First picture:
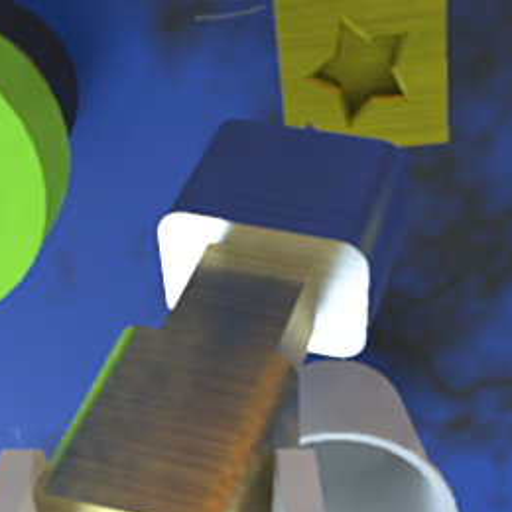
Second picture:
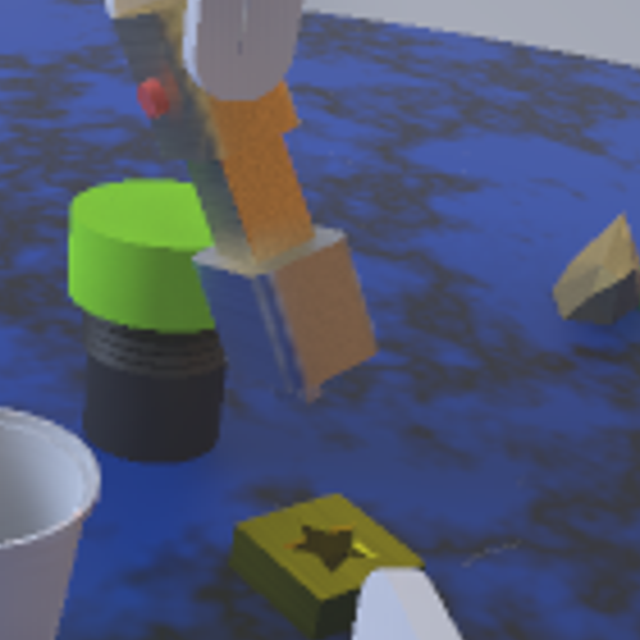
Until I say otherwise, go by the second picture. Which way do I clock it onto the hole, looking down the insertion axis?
Counterclockwise

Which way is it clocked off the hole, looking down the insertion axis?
Clockwise

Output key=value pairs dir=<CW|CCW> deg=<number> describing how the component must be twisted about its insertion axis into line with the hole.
dir=CCW deg=7

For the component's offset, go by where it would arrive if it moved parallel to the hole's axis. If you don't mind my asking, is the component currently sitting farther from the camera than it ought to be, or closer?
farther

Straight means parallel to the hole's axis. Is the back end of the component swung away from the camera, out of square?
Yes

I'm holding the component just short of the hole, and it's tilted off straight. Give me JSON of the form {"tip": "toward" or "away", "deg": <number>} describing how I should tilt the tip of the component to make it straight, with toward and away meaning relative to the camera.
{"tip": "away", "deg": 2}

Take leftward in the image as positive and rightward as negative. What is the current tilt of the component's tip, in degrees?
-24°

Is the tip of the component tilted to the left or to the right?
The tip is tilted to the right.

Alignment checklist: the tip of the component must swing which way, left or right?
left

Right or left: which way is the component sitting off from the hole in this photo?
left

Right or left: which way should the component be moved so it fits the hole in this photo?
right
